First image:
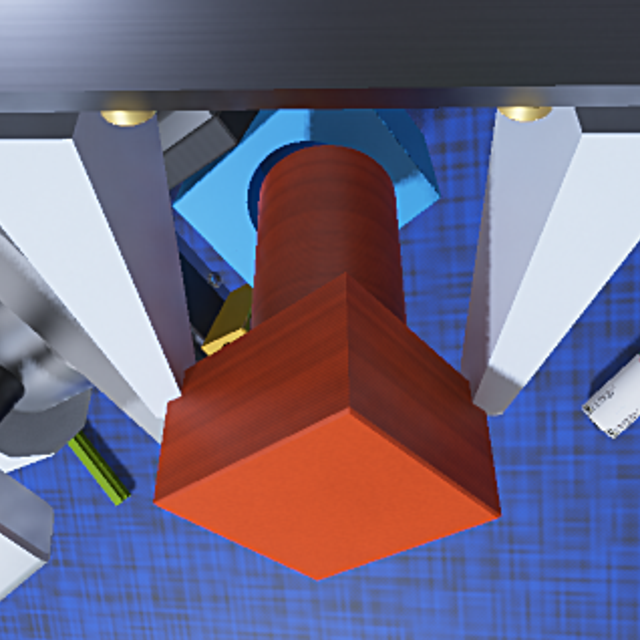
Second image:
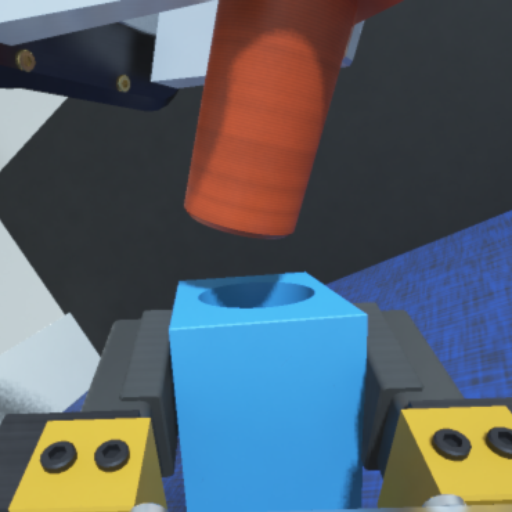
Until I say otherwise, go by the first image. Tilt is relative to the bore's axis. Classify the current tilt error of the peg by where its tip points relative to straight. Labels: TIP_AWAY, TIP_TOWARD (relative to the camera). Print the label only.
TIP_TOWARD
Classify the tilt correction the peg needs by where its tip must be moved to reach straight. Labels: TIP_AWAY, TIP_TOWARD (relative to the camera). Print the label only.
TIP_AWAY
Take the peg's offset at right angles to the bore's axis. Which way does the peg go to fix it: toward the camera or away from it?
Away from the camera, 8 mm.
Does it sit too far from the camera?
No.
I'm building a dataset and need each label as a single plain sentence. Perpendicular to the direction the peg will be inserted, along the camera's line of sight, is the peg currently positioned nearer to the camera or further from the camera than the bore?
It is positioned nearer to the camera.
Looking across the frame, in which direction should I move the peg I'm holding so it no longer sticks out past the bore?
To the left.
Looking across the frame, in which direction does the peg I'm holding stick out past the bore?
To the right.
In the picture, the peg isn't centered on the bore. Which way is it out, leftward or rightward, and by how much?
Rightward, 4 mm
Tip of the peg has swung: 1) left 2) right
1
